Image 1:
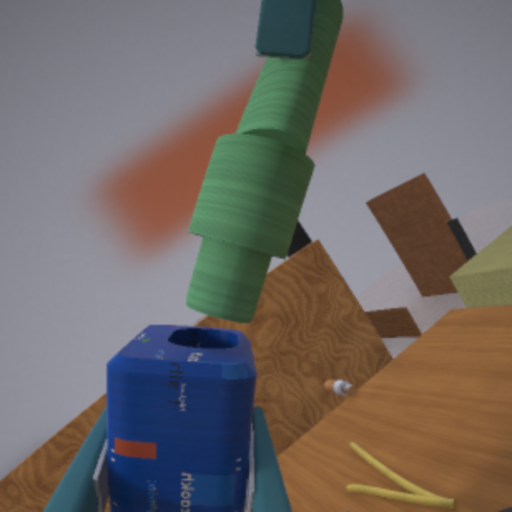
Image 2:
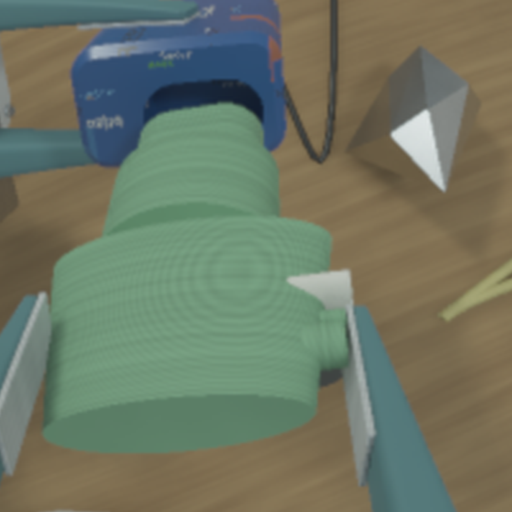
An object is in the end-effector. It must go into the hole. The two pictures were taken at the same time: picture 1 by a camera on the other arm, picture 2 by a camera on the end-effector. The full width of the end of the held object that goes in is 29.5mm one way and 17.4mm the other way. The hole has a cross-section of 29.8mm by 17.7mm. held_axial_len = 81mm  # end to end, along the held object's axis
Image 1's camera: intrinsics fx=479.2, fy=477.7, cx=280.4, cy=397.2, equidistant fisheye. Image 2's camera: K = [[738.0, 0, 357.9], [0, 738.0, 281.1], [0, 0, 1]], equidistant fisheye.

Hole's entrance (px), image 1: [204, 337]
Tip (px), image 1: [217, 310]
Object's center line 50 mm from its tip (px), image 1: [274, 127]
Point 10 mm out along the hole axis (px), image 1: [207, 299]
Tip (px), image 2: [201, 137]
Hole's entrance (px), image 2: [203, 115]
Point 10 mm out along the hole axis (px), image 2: [199, 130]
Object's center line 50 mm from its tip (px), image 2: [185, 285]
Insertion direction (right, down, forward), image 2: [-0.11, -0.54, 0.84]
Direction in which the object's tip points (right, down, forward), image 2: [-0.10, -0.69, 0.72]
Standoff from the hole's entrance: 7 mm
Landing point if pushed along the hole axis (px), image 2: [204, 126]
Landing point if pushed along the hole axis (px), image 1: [215, 338]

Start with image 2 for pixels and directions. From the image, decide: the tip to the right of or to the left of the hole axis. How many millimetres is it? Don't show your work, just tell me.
Right, 1 mm

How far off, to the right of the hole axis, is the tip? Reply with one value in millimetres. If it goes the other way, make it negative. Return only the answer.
1

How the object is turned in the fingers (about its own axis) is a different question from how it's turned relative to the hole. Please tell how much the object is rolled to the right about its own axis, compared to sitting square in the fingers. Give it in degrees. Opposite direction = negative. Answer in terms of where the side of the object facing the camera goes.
-11

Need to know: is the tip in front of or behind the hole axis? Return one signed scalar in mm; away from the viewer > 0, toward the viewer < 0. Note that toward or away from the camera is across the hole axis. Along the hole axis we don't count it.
3

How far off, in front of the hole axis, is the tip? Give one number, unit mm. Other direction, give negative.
-3

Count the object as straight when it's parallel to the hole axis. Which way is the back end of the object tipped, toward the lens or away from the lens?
Away from the lens

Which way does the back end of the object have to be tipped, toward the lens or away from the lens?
Toward the lens

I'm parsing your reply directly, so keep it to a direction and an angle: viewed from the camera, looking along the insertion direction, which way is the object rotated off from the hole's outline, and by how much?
counterclockwise 4°

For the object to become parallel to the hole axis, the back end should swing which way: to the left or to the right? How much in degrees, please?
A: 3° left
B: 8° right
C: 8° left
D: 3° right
A

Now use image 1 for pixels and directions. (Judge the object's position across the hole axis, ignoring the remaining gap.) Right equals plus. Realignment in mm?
-3 mm

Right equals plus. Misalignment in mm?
3 mm
